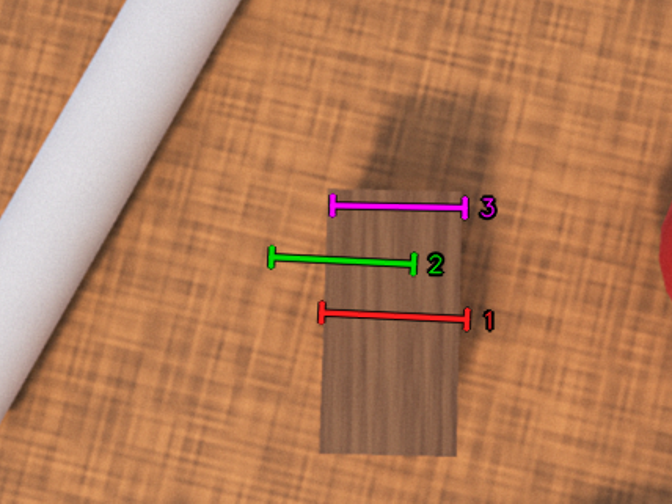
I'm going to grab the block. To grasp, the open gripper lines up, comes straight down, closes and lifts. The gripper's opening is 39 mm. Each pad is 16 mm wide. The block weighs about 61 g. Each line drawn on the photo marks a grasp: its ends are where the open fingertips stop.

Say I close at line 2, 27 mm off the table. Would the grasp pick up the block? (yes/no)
no
